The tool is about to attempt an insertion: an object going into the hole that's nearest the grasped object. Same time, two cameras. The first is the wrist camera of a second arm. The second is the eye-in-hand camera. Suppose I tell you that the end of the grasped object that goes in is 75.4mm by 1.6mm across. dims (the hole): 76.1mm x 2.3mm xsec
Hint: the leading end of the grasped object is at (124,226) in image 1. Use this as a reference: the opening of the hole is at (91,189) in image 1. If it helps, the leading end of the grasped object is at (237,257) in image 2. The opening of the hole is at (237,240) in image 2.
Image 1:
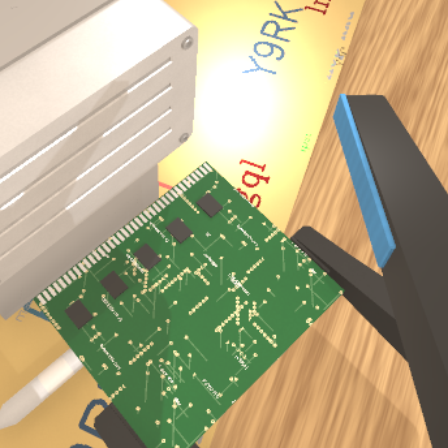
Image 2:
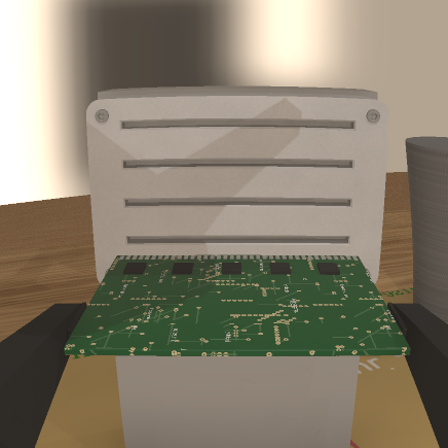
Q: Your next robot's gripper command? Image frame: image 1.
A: It's lined up and straight, so slide it straight in.
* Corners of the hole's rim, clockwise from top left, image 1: (1,254), (169,128), (169,131), (3,257)
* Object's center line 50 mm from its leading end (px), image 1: (229,340)
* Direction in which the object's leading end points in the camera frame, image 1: [-0.66, -0.64, 0.40]
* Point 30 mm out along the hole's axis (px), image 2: (238,269)
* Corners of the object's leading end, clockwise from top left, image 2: (122,255), (352,255), (352,260), (122,260)
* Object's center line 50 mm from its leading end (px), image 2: (237,326)
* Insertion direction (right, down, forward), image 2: [0.00, -0.38, 0.93]
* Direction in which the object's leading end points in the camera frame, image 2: [0.00, -0.38, 0.92]
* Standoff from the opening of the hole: 18.8 mm
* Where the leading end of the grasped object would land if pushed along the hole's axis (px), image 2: (237,240)
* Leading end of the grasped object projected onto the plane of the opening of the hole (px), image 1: (90,189)
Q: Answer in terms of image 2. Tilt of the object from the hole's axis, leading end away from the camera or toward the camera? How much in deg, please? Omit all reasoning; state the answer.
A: 0°
